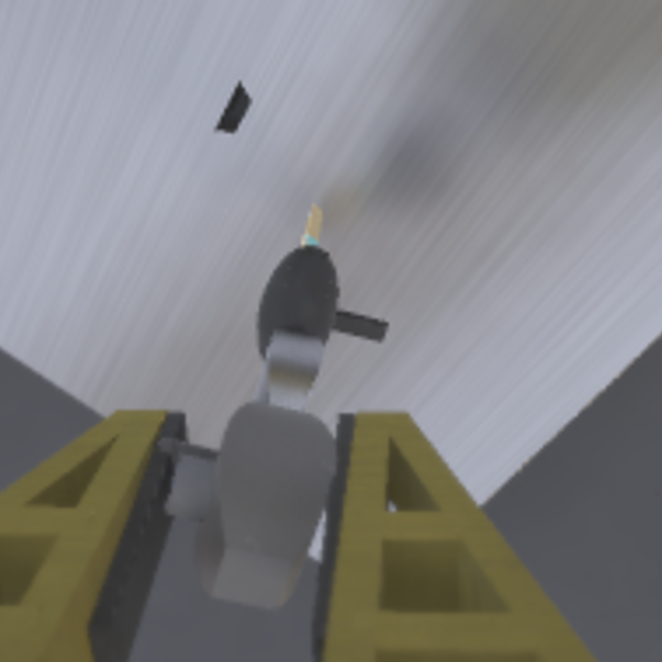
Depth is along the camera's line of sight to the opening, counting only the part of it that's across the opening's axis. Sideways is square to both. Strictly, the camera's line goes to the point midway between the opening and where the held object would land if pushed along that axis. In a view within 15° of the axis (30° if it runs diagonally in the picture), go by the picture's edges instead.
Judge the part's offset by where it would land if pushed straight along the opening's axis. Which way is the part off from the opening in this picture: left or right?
right
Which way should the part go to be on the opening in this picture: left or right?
left
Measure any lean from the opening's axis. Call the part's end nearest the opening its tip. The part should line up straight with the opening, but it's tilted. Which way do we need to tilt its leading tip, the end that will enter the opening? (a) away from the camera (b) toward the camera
b
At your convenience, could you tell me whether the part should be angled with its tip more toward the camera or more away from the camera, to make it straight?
Toward
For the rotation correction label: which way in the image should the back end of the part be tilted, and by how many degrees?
Left, 13°
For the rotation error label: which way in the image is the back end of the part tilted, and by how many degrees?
Right, 13°
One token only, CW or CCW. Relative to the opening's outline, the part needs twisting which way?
CW
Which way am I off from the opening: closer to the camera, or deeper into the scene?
Deeper into the scene.
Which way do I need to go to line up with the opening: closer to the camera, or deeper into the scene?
Closer to the camera.
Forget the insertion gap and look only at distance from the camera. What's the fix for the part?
Move it toward the camera.
